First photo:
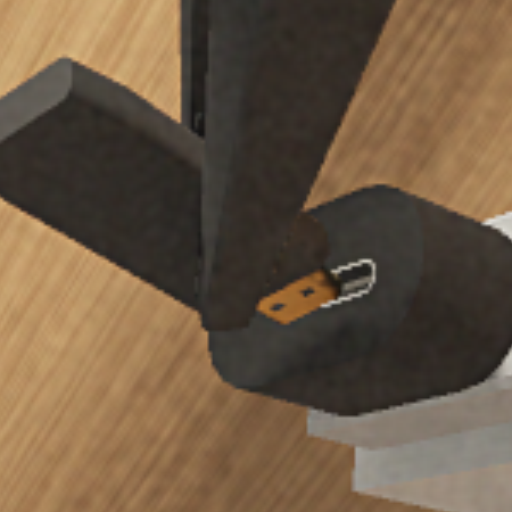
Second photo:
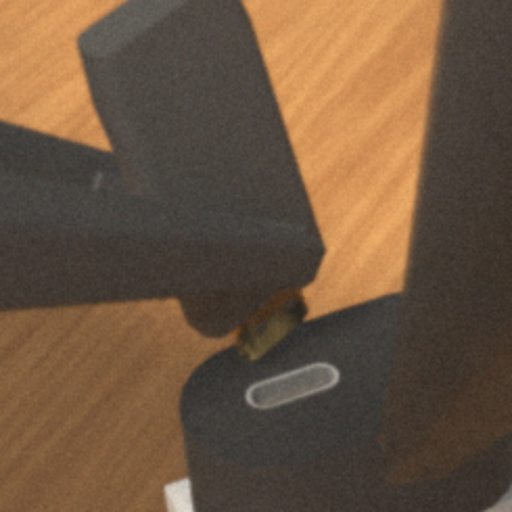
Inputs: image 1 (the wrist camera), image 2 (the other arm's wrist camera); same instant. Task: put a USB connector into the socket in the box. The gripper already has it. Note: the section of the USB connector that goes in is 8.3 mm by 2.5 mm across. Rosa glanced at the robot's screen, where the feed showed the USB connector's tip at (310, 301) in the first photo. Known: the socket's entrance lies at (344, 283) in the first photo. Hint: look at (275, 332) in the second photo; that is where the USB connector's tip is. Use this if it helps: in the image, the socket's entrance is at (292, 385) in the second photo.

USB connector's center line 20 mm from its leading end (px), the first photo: (180, 218)
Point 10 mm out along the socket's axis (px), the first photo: (267, 257)
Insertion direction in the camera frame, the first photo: [0.83, 0.26, 0.49]
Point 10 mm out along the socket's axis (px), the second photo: (285, 304)
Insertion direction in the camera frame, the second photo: [0.08, 0.85, 0.51]
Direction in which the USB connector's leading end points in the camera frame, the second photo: [0.25, 0.73, 0.64]
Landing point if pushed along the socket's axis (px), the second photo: (278, 367)
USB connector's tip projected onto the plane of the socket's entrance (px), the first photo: (344, 312)
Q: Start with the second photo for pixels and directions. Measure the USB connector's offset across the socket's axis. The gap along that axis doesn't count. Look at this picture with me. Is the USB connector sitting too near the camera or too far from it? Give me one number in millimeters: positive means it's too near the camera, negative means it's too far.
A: -3 mm
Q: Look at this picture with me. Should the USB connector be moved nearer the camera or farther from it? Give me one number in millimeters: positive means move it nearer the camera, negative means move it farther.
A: +3 mm
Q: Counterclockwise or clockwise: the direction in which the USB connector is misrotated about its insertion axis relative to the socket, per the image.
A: counterclockwise
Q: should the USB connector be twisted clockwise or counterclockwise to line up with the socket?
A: clockwise
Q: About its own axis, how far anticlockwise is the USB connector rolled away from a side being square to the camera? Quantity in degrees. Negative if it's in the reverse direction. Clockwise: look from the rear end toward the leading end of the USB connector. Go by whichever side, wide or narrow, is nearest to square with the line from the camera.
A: 25
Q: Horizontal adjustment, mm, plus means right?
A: 1 mm
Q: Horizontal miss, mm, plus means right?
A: -1 mm
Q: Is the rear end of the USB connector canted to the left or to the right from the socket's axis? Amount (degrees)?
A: 10 degrees left
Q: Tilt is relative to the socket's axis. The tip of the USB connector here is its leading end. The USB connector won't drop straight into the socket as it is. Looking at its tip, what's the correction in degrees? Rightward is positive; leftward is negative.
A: -10°
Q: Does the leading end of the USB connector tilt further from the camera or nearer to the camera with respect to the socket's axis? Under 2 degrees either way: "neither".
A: Further
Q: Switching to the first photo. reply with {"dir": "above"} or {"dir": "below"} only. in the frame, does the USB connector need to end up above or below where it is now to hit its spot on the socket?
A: {"dir": "above"}
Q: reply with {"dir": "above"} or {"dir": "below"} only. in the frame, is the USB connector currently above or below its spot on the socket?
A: {"dir": "below"}
